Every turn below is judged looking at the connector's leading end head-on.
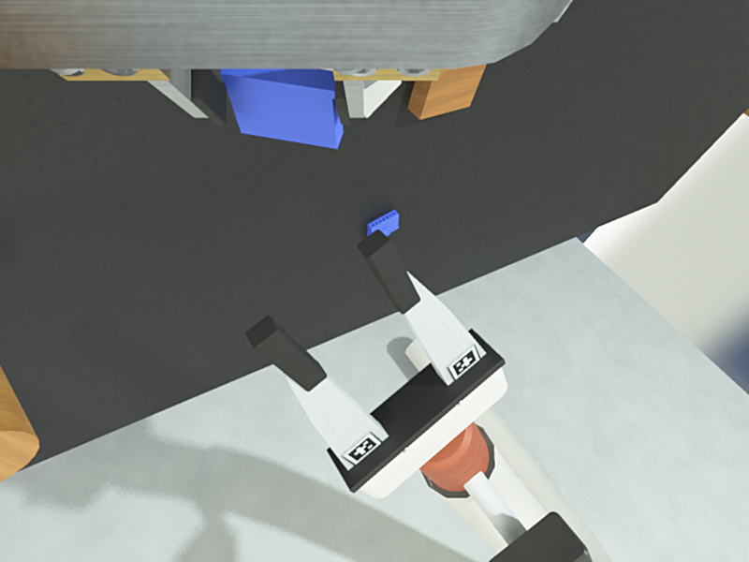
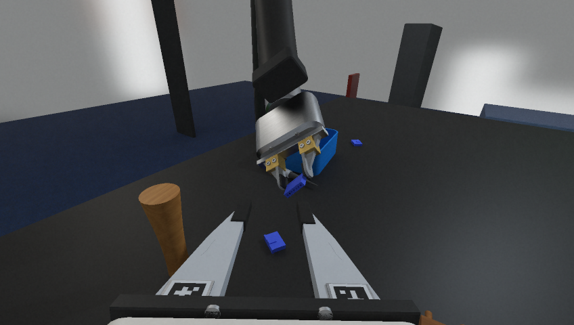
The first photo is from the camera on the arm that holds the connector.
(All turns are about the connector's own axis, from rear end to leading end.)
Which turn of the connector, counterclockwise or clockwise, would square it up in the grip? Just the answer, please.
Clockwise
